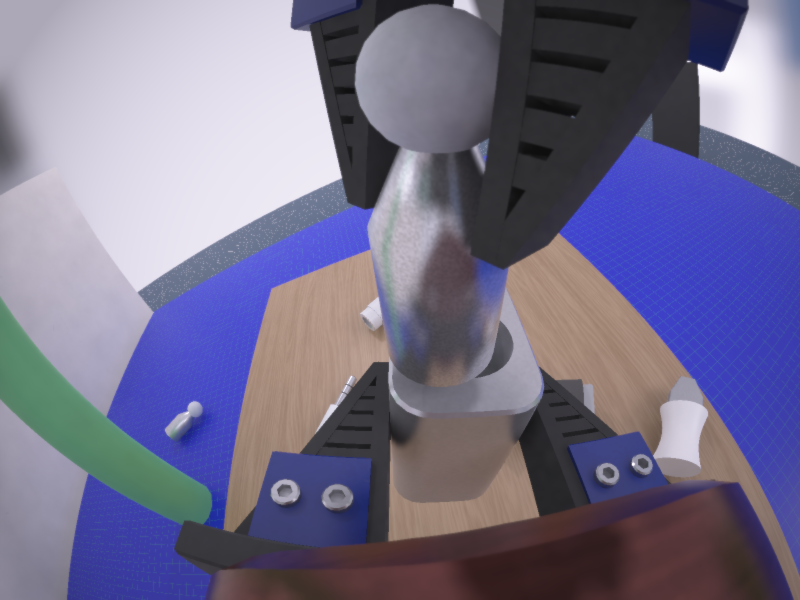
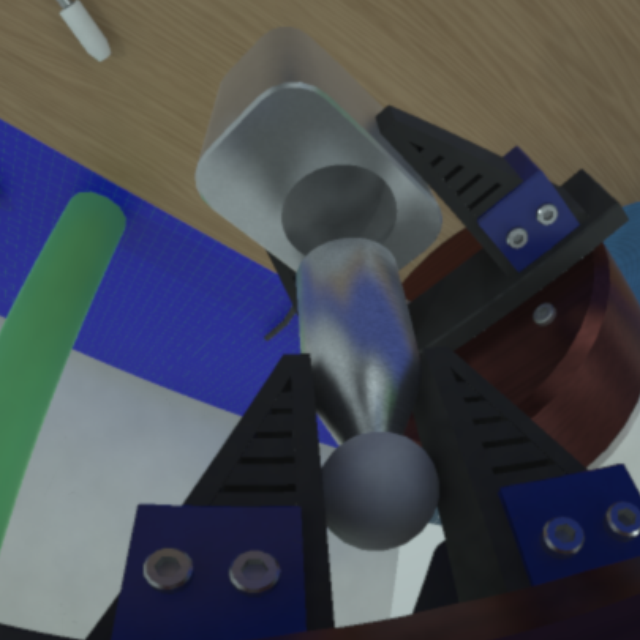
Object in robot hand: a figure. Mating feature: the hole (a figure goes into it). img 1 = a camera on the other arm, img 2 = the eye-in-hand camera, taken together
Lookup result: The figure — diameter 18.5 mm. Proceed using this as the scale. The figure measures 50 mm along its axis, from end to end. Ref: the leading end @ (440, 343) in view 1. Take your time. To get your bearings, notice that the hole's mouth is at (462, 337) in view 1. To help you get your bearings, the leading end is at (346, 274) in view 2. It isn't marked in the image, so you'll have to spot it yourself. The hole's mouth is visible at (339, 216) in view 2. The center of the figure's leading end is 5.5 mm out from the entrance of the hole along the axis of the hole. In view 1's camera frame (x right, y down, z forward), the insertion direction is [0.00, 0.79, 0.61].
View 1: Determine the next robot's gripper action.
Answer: Tilt the figure's back end 3° to the right and 6° away from the viewer, pivoting on its leading end. Move the figure 0.0039 m to the right and 0.0080 m away from the viewer. Then push it straight in.
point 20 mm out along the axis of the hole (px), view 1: (476, 250)
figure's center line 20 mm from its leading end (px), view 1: (441, 246)
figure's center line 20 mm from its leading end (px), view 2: (360, 364)
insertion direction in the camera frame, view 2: [0.00, -0.58, 0.81]
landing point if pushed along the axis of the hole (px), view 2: (343, 256)
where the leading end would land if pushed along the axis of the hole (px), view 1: (438, 364)
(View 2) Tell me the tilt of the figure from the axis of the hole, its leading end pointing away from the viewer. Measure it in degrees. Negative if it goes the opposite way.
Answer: -7
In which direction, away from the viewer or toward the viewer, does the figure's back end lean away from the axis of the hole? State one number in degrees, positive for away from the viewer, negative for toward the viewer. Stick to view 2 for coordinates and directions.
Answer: 7
